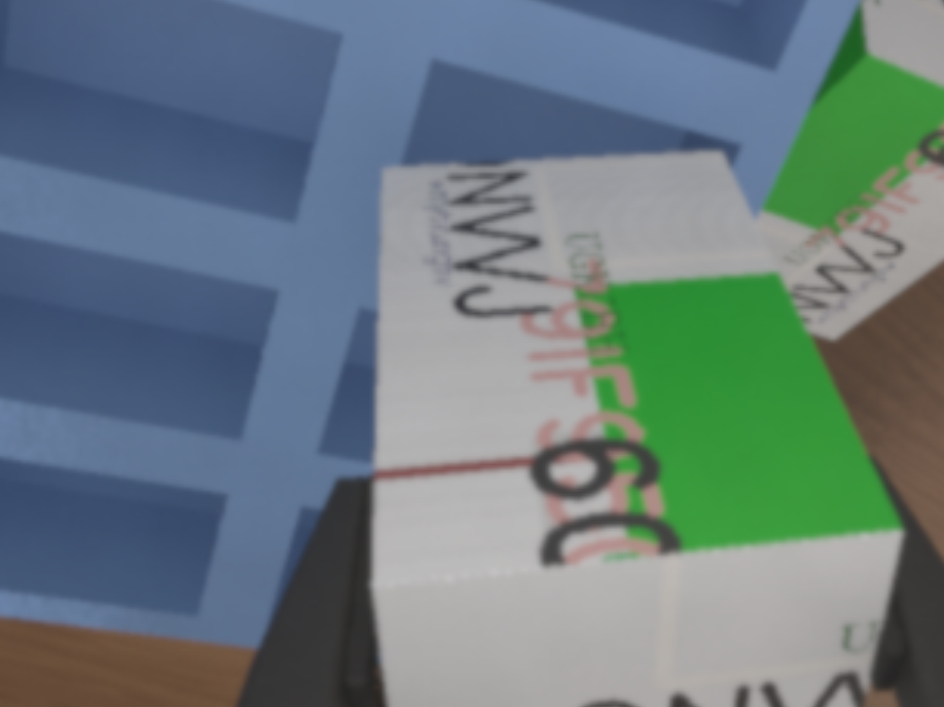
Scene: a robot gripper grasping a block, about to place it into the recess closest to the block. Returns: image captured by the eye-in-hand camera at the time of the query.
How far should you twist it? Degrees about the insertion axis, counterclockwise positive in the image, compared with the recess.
-18
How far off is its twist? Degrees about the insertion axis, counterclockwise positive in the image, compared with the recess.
+18
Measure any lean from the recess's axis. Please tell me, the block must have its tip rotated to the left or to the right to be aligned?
To the right.
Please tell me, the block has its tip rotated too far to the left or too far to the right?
Too far to the left.
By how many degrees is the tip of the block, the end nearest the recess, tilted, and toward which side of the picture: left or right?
2° to the left
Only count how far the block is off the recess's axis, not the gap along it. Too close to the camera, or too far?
Too far.
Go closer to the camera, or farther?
Closer.
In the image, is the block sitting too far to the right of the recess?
No
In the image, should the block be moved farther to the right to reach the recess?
Yes
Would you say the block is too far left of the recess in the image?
Yes
